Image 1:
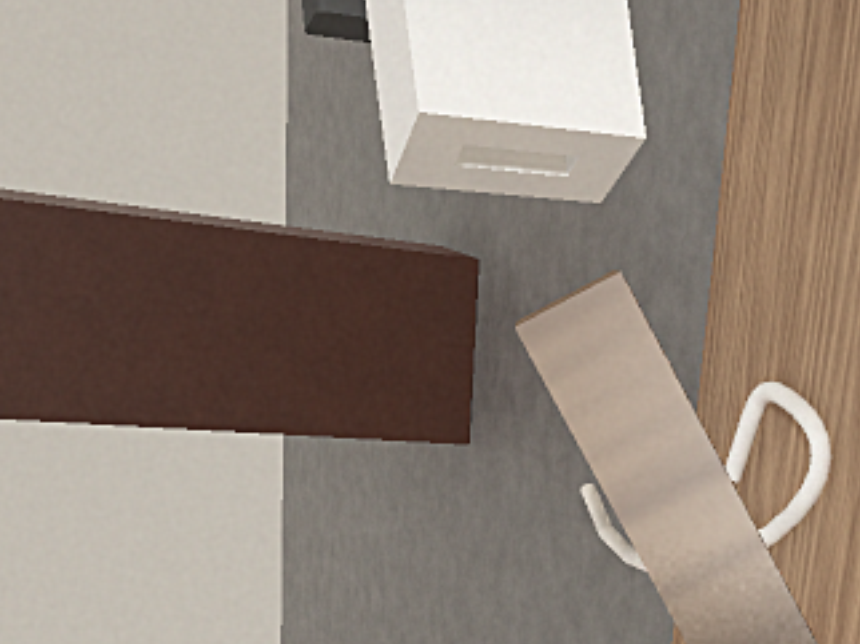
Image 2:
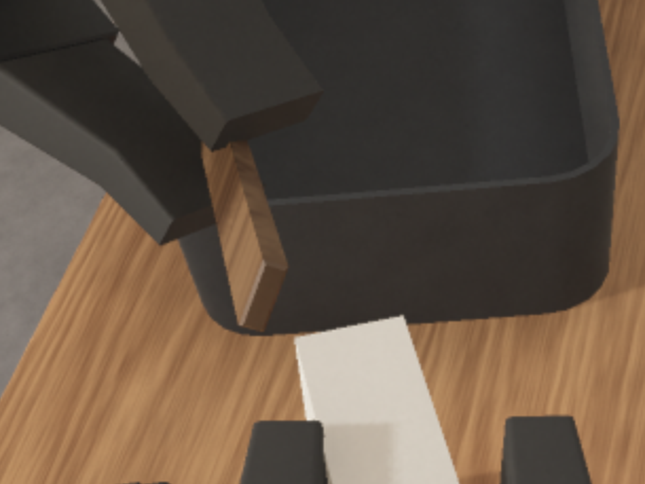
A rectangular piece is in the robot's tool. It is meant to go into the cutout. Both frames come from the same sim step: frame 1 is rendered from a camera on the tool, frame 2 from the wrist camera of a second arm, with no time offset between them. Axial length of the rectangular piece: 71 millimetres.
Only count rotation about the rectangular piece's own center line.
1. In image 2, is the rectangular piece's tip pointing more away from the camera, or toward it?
toward
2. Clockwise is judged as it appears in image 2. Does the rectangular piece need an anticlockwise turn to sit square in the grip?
no
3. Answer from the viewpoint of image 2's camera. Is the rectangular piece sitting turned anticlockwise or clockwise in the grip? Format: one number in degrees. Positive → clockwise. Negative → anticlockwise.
-4
